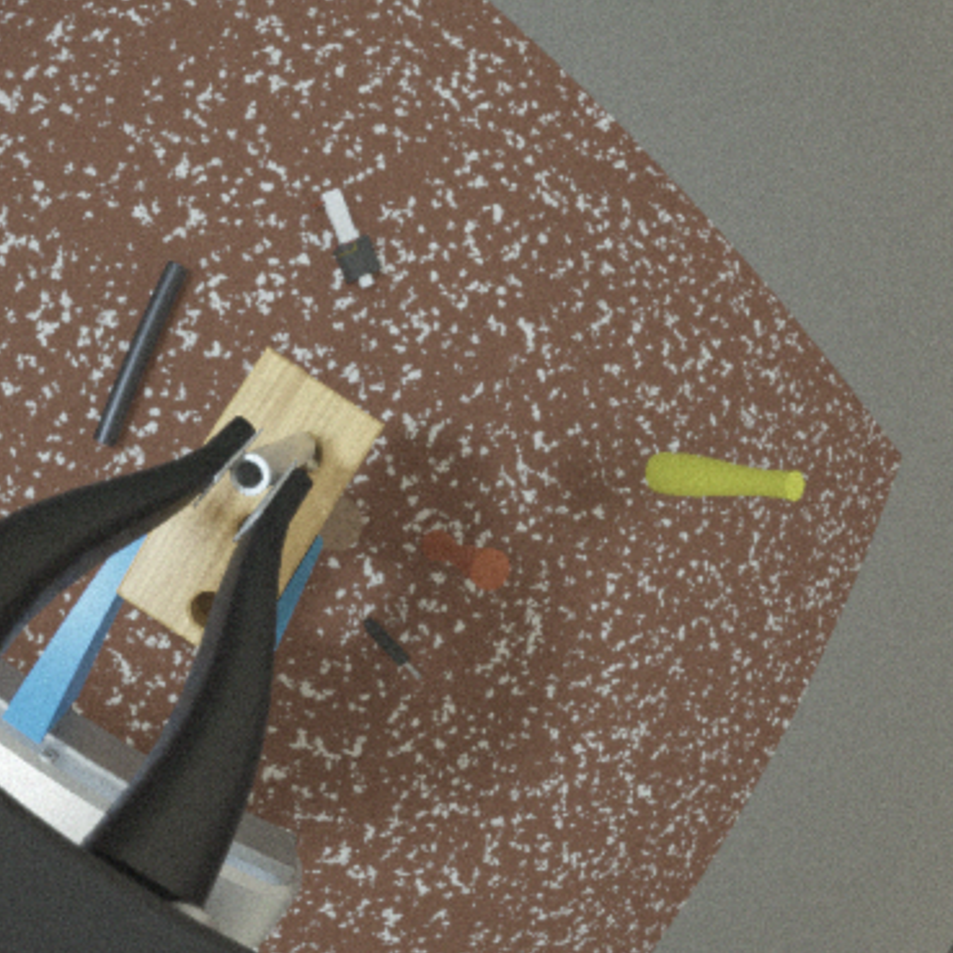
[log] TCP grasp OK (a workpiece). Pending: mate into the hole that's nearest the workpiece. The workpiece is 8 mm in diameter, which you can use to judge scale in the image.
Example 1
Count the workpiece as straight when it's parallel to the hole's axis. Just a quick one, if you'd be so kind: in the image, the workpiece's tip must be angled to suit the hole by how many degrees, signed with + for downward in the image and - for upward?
+9.9°

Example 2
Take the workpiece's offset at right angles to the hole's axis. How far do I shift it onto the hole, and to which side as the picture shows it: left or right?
1 mm to the right

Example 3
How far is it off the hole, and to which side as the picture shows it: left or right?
1 mm to the left

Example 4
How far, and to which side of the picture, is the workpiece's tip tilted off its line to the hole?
11.8° to the right

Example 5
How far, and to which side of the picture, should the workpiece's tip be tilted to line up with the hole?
11.8° to the left

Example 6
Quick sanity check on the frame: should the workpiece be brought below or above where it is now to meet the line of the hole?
Below

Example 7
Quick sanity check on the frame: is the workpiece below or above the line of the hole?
Above
